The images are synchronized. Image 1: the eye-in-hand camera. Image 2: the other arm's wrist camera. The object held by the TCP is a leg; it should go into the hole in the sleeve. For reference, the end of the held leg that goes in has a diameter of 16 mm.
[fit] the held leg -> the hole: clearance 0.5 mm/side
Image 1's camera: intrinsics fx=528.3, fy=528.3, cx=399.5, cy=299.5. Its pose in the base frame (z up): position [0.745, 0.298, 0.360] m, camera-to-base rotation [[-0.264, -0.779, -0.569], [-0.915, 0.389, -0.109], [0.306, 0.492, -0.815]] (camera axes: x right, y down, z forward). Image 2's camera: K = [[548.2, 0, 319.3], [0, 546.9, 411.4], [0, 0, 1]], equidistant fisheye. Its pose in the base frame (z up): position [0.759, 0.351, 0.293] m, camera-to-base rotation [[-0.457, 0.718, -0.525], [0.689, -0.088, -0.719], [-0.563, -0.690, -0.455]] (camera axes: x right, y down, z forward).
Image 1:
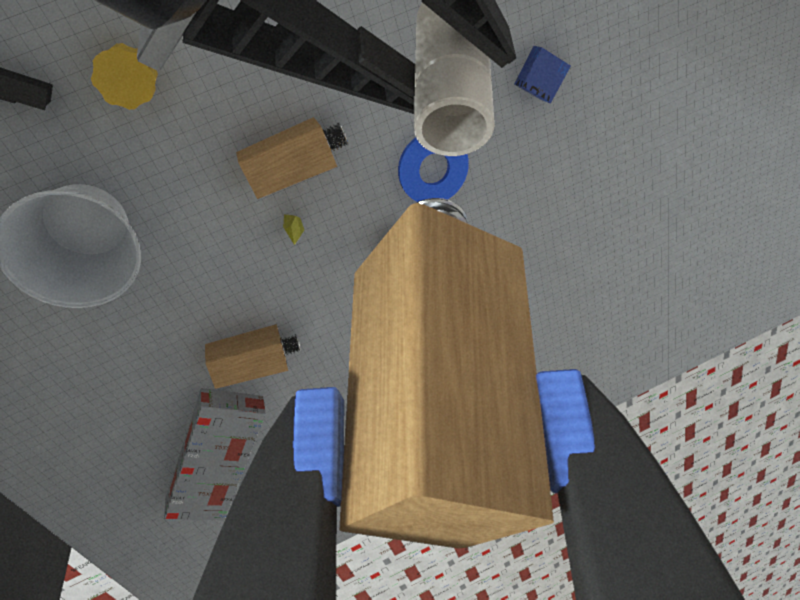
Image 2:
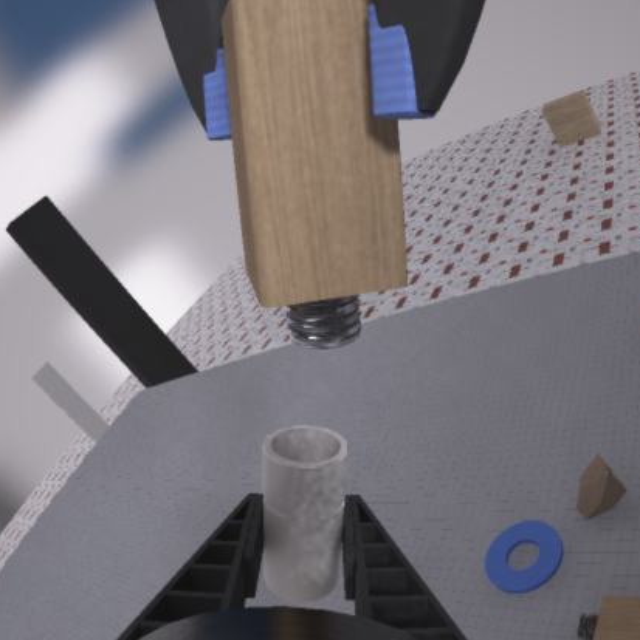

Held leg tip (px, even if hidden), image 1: (434, 220)
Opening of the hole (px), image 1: (454, 129)
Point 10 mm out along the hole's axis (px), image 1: (454, 159)
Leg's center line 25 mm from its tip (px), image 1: (436, 306)
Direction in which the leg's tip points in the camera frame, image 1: [0.02, -0.81, 0.58]
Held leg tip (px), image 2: (325, 334)
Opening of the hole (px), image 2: (305, 444)
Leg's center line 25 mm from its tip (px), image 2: (316, 220)
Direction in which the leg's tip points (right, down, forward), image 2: [0.08, 0.85, 0.53]
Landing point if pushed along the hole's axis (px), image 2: (319, 452)
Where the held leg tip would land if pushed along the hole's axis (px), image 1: (434, 128)
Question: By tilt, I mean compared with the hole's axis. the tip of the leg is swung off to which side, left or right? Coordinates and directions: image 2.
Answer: right
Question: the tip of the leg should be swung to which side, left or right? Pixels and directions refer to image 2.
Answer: left
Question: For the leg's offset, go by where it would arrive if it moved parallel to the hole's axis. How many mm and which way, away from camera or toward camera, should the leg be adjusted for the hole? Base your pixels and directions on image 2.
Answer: 3.8 mm away from the camera.
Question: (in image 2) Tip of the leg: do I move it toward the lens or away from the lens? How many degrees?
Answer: Toward the lens, 6°
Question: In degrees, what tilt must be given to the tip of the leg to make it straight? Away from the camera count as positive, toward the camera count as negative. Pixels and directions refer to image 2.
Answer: -6°
